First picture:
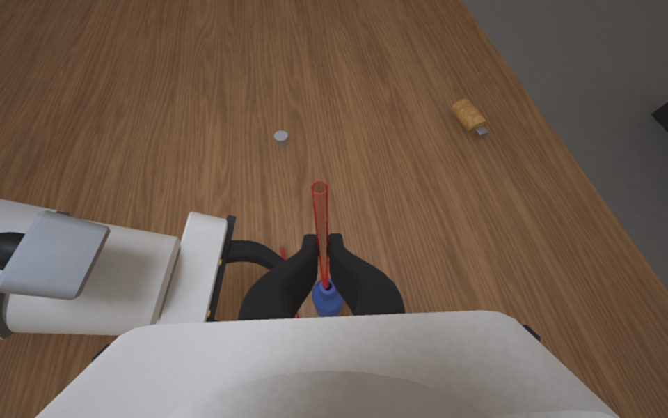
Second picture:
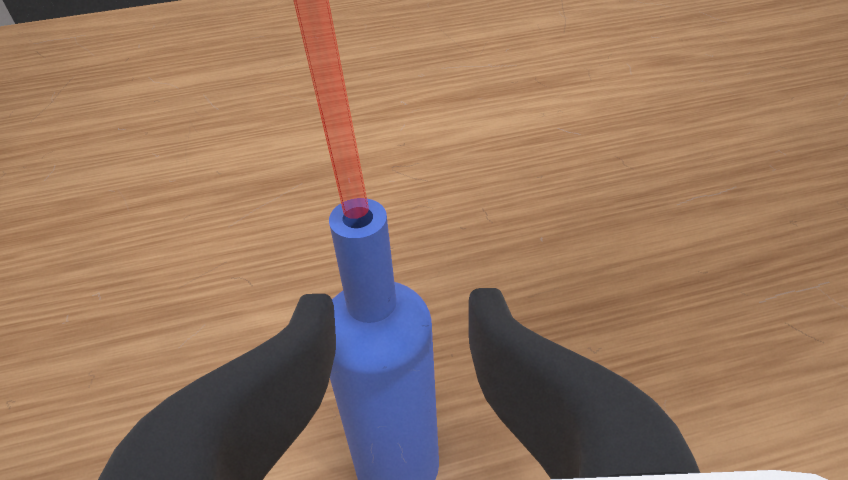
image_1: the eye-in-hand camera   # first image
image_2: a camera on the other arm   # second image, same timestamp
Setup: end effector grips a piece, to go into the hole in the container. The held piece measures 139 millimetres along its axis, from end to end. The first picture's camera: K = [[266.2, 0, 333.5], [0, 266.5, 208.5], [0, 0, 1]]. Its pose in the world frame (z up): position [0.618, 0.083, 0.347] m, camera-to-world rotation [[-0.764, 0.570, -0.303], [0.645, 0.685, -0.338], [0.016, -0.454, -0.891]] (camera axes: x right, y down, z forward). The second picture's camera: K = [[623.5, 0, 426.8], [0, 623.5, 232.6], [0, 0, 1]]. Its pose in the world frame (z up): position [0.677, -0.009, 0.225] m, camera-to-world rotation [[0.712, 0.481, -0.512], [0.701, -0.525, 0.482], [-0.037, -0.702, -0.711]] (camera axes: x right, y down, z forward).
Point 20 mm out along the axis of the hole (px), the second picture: [346, 147]
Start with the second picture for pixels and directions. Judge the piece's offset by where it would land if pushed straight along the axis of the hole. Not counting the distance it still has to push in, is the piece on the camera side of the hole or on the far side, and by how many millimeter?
On the camera side, 2.0 mm.
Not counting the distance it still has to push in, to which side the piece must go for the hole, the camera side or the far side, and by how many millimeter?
To the far side, 2.0 mm.
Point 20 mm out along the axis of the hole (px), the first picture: [327, 280]
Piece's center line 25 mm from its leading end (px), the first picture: [324, 276]
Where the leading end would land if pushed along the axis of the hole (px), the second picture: [358, 223]
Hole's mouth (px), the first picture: [327, 285]
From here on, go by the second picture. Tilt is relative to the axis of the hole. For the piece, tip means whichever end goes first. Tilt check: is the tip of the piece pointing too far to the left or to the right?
right
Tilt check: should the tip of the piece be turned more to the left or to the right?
left
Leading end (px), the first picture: [325, 284]
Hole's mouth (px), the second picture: [357, 217]
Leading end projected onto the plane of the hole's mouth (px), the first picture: [325, 286]
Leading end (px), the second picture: [355, 209]
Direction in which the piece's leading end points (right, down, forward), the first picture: [-0.02, 0.49, 0.87]
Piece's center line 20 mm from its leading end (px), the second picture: [340, 136]
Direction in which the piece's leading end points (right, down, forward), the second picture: [0.07, 0.70, 0.71]
